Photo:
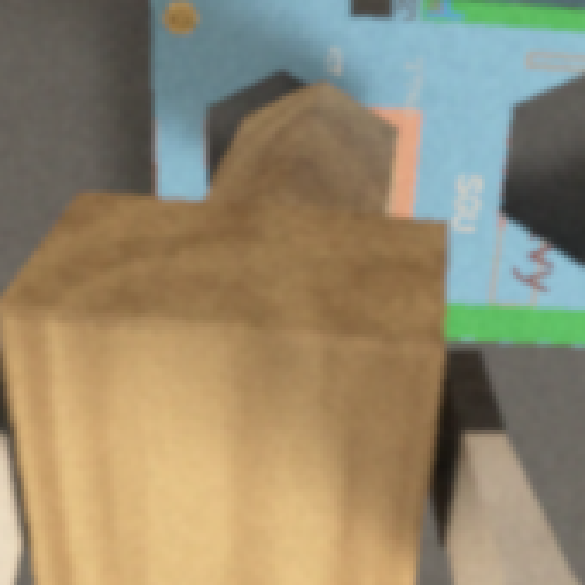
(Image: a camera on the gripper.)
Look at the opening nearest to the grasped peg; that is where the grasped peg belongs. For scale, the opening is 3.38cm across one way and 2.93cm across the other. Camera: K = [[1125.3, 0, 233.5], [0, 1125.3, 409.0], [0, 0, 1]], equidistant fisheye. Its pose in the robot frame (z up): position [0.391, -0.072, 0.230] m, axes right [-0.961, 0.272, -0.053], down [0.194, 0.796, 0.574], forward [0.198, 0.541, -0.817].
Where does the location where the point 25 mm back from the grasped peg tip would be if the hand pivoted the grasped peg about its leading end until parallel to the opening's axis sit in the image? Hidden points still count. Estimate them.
[322, 218]
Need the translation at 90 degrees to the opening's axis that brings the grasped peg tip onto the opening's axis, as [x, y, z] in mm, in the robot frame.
[7.8, -1.3, 0.0]
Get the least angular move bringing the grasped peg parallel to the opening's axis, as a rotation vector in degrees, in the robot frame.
[-3, -7, 0]
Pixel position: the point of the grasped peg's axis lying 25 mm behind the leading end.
[304, 216]
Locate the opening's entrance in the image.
[279, 149]
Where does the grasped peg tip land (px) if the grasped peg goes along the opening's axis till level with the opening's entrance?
[320, 146]
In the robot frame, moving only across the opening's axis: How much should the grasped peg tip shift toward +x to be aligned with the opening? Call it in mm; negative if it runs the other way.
8
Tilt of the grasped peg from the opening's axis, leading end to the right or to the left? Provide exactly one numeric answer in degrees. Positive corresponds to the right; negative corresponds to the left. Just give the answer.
7
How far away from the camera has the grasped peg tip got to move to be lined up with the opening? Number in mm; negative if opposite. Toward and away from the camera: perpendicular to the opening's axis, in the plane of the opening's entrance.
1
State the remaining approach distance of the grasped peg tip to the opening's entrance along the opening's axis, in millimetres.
8 mm
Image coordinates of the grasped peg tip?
[320, 162]
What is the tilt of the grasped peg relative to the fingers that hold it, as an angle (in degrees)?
10°
